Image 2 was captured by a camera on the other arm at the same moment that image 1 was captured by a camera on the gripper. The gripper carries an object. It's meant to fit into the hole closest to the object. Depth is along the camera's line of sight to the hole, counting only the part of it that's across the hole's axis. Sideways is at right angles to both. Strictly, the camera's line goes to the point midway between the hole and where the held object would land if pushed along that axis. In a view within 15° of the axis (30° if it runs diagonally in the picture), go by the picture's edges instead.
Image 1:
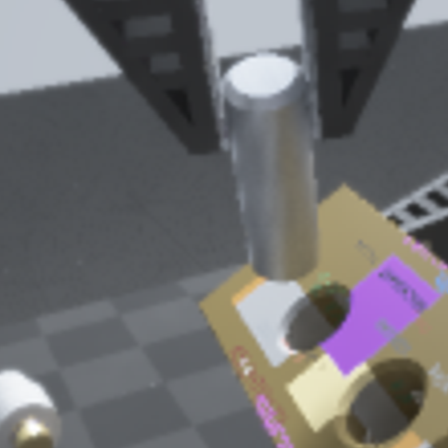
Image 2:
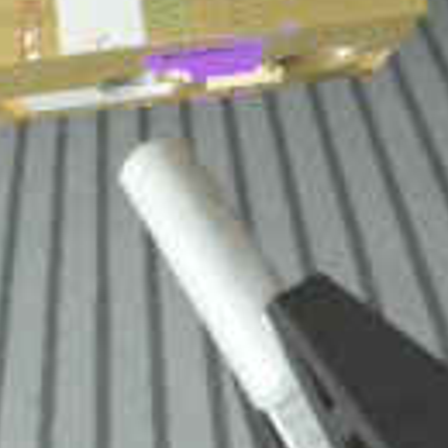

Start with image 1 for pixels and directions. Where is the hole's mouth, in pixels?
(314, 317)
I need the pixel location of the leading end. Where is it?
(285, 259)
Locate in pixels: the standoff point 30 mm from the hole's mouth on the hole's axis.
(191, 163)
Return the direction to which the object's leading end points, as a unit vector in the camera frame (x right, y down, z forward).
[0.08, 0.75, 0.66]
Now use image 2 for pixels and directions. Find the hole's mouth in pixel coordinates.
(145, 83)
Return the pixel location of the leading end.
(149, 154)
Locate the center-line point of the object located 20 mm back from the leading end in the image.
(233, 284)
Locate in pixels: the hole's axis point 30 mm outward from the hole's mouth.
(171, 318)
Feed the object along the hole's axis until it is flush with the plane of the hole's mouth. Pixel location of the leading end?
(141, 80)
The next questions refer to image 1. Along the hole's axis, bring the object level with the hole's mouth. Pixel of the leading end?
(323, 308)
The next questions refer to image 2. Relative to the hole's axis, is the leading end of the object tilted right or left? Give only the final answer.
Left
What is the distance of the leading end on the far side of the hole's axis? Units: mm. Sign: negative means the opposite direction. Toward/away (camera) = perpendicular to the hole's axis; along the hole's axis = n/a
-1.9
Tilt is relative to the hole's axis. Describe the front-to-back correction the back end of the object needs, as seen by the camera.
Leaning away from the camera
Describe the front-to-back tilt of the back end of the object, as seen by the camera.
Leaning toward the camera
